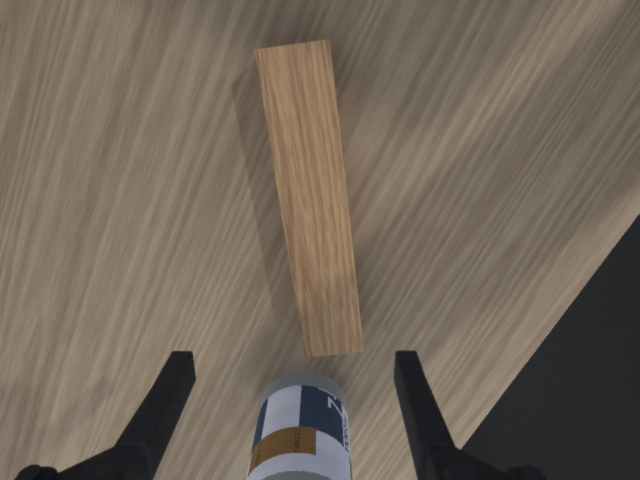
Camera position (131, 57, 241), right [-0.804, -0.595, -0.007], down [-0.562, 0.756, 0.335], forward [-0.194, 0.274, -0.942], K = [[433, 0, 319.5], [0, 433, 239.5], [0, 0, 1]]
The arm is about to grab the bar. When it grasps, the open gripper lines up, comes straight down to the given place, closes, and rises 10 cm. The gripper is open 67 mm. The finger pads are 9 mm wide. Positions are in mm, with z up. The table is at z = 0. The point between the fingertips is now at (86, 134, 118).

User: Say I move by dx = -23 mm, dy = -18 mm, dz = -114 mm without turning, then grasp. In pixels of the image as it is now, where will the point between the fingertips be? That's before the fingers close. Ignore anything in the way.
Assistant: (356, 246)

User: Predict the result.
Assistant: A finger hits the bar on the way in.
